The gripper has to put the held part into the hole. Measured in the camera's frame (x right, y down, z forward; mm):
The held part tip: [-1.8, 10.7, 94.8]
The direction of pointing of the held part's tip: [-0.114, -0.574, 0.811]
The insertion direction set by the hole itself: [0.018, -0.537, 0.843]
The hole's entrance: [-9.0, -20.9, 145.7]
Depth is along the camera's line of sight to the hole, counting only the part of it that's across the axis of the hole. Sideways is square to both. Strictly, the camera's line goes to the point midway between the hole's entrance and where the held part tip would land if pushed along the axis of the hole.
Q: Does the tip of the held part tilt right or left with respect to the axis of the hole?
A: Left

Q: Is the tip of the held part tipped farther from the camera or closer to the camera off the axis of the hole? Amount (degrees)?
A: 1.9° closer

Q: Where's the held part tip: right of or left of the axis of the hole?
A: Right

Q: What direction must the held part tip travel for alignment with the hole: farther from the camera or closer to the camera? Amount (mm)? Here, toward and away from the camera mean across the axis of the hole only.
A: 1.7 mm farther
